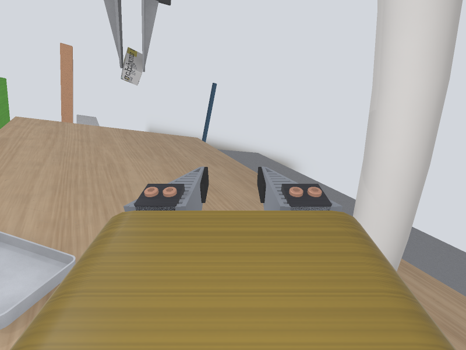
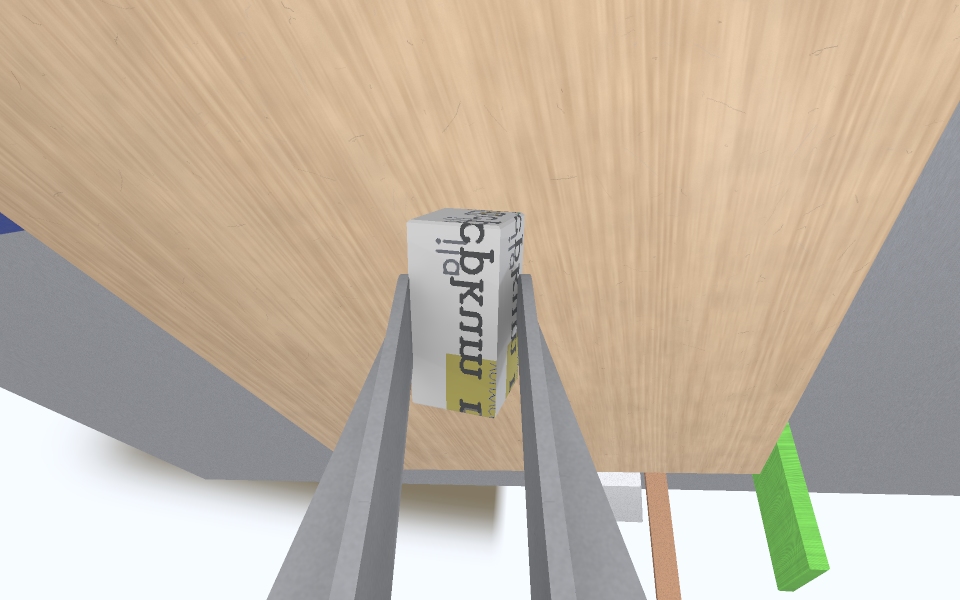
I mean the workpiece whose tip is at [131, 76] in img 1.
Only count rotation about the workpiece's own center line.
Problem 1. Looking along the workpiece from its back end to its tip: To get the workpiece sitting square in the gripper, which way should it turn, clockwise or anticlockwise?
clockwise
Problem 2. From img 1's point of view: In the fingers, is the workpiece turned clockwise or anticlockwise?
clockwise
